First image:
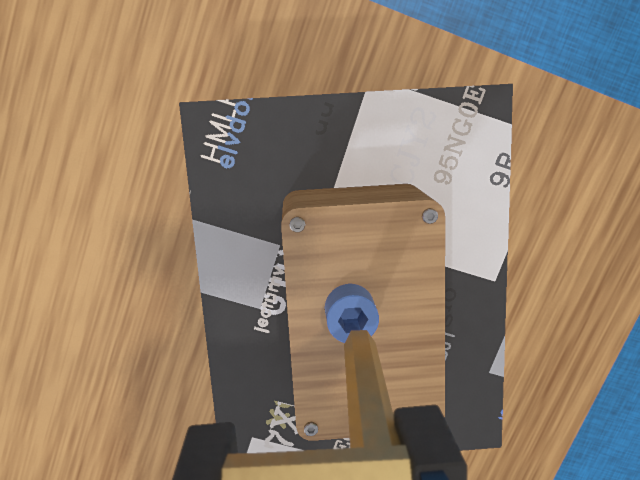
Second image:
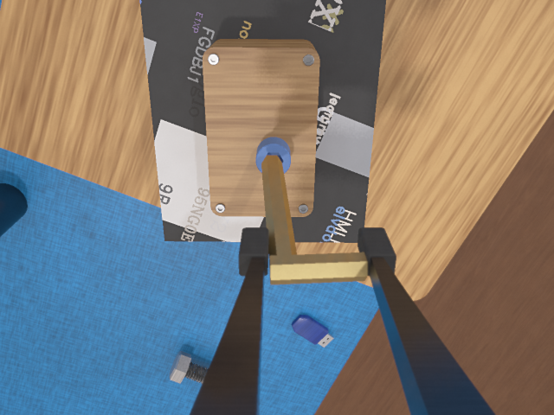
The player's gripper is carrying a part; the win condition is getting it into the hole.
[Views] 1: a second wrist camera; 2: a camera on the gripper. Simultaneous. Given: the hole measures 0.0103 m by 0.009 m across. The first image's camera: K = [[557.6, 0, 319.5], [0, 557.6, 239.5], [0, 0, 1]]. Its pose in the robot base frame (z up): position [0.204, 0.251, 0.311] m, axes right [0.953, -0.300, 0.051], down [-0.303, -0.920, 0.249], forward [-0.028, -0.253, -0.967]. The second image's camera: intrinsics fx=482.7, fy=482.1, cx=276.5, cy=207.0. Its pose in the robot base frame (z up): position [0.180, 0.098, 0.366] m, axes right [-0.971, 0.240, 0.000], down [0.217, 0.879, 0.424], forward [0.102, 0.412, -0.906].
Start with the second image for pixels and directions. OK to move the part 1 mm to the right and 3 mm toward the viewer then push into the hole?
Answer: Not yet. That move goes the wrong way. Tilt the part's rear end 4.0 deg to the left and 7.7 deg toward the viewer, pivoting on its tip. Shift the part 1 mm to the right and 3 mm away from the viewer. Then guide it straight in.
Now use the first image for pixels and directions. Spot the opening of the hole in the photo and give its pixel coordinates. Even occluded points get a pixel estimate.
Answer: (353, 320)
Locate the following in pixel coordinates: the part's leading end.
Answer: (359, 343)
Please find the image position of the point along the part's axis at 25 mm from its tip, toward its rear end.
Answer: (363, 371)
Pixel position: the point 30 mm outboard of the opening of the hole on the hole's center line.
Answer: (364, 361)
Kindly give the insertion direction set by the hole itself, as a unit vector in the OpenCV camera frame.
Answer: [-0.05, -0.25, 0.97]
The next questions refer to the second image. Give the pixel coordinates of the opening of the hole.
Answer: (273, 161)
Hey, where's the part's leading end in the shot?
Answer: (271, 162)
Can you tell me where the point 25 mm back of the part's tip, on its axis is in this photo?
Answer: (274, 189)
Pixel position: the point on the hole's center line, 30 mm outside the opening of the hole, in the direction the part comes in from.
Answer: (272, 184)
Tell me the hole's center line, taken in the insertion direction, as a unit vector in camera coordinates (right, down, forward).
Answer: [0.00, -0.42, 0.91]
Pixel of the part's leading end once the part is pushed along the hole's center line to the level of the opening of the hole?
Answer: (271, 155)
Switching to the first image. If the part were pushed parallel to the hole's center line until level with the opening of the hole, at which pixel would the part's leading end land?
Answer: (355, 328)
